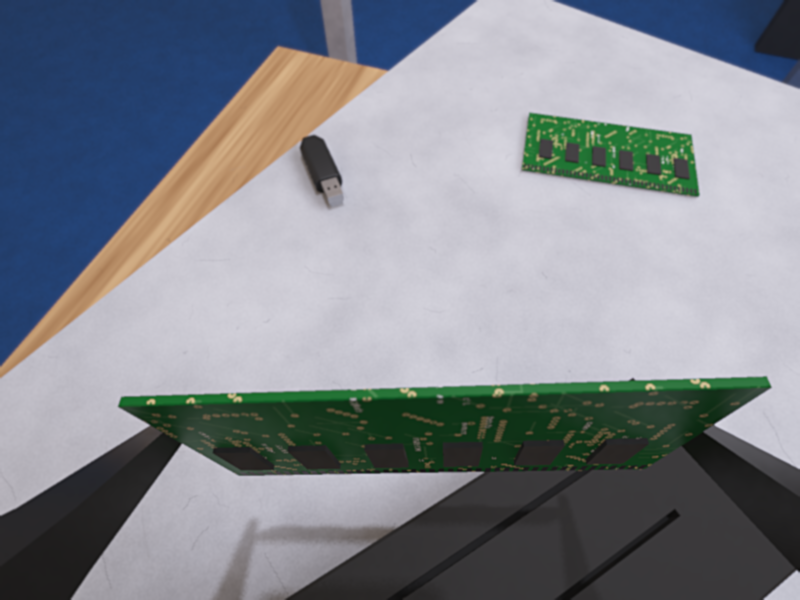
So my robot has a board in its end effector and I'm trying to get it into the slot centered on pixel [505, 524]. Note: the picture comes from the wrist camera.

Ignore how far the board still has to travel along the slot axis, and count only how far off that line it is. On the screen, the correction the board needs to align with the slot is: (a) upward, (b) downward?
(b) downward
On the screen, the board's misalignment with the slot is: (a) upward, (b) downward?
(a) upward
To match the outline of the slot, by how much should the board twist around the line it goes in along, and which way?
Anticlockwise, 30°.
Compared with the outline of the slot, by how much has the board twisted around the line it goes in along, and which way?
Clockwise, 30°.
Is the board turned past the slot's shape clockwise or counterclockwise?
clockwise
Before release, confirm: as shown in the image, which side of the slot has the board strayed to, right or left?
Left
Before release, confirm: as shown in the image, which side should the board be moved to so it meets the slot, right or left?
Right
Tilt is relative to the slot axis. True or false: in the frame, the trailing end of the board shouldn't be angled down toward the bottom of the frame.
False
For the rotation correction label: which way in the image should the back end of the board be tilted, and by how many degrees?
Right, 4°
